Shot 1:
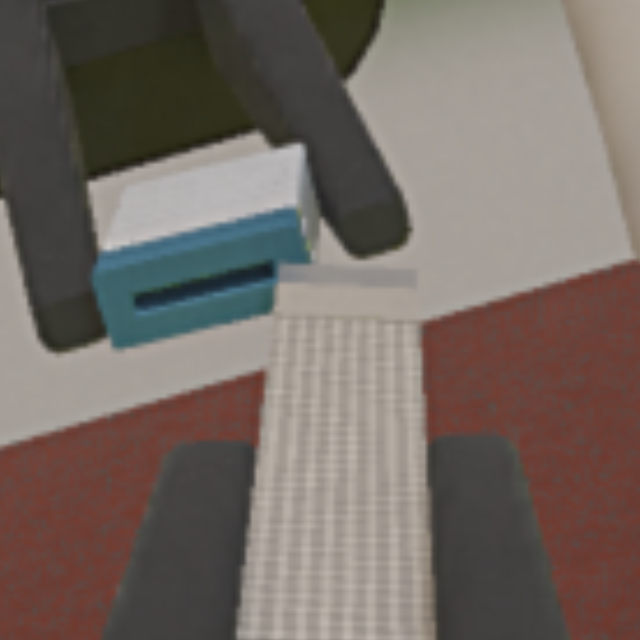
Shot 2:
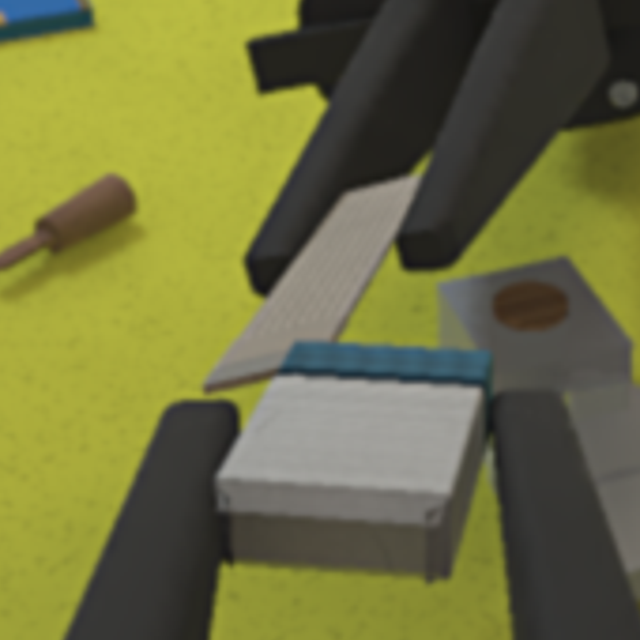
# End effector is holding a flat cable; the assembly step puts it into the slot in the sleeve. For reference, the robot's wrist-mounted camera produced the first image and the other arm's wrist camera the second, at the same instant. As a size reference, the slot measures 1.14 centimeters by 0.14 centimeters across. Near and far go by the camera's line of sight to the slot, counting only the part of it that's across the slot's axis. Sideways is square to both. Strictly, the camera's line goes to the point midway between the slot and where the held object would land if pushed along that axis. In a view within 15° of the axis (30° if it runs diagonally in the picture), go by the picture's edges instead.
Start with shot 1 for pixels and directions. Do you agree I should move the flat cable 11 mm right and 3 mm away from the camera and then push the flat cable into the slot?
Not yet. That move goes the wrong way. Swing the flat cable's back end 2.2 degrees towards the camera, pivoting on its tip. Turn it 17.3 degrees counterclockwise, as seen from its back end. Move the flat cable 11 mm left and 3 mm away from the camera. Then push it straight in.
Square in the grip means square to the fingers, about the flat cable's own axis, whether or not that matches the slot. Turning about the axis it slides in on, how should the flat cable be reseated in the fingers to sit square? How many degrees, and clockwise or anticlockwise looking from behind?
4.3 degrees anticlockwise
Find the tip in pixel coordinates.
(348, 271)
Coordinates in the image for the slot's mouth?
(203, 288)
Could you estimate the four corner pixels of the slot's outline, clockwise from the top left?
(132, 297), (270, 263), (275, 279), (137, 313)
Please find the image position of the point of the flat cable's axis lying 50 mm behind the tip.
(337, 614)
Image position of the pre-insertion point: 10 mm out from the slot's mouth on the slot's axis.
(193, 335)
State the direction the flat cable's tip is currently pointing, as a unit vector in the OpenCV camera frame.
[-0.06, -0.28, 0.96]
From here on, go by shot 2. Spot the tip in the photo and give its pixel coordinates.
(261, 377)
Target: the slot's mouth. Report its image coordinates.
(393, 383)
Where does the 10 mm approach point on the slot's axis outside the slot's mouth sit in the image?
(414, 332)
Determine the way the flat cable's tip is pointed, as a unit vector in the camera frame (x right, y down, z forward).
[-0.14, 0.23, -0.96]
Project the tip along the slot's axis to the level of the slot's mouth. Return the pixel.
(256, 385)
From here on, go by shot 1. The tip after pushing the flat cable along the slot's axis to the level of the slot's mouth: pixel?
(348, 264)
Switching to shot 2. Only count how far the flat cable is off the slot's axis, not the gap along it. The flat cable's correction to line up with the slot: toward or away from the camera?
Toward
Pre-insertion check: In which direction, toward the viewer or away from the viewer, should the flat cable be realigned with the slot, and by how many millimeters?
Toward the viewer, 6 mm
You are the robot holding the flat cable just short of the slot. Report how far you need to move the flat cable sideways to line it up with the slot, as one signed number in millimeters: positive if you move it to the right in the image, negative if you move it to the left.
+10 mm
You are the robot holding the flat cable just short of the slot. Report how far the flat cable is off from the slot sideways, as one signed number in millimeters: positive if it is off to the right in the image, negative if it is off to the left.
-10 mm
